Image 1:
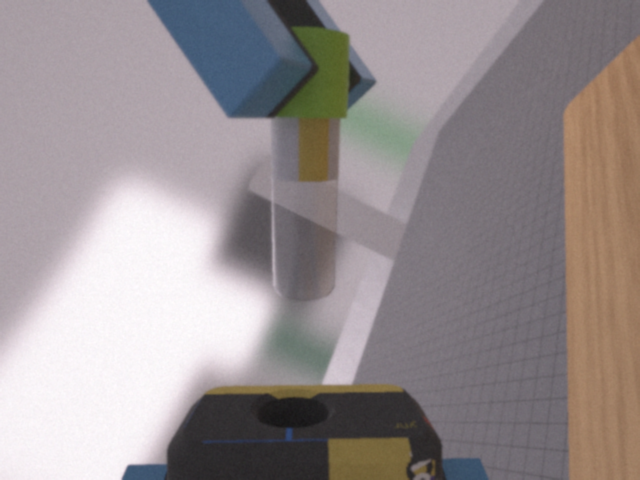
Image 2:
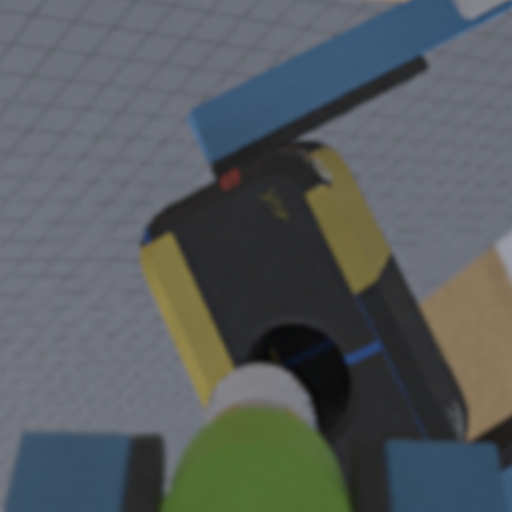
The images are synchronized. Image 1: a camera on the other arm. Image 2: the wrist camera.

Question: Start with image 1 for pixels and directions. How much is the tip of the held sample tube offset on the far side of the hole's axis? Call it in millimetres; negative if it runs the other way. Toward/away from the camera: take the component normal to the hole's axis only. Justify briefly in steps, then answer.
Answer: Image 1: tip at (304, 289), hole at (293, 406)
Image 2: tip at (258, 422), hole at (294, 384)
Let g be the gap along the axis, d the offset away from image 1's camera, and s the offset to the right in image 1
s ≈ 2.0 mm
In image 1 it looks 18.9 mm out along the axis: 0.9 g + 0.43 d - 0.01 s = 18.9
In image 2 it looks 4.7 mm out along the axis: 0.32 g + 0.83 d - 0.45 s = 4.7
Solving: g = 21.8 mm, d = -1.7 mm
Final answer: -1.7

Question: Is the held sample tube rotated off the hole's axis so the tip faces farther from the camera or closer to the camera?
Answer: Farther

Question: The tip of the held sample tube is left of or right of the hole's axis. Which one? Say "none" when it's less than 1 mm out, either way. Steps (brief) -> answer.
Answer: Tip at (304, 289), hole at (293, 406)
Gap along the axis ≈ 21.7 mm
Pushed straight in, it lands at (304, 410)
Its miss has a component of 11.2 px right
Scale that way ≈ 5.61 px/mm
Offset = 11.2 / 5.61 = 2.0 mm
Final answer: Right

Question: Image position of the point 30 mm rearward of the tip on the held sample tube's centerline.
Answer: (305, 107)

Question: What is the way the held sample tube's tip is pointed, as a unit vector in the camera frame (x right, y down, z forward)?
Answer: [-0.02, 0.96, 0.29]

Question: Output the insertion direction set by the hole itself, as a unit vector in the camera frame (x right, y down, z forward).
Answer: [0.00, 1.00, 0.06]

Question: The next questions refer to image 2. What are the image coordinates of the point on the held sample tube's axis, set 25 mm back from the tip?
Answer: (257, 491)

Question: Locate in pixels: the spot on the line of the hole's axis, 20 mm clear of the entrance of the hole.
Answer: (257, 444)

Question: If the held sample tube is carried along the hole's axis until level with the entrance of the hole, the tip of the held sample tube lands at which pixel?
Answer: (298, 361)
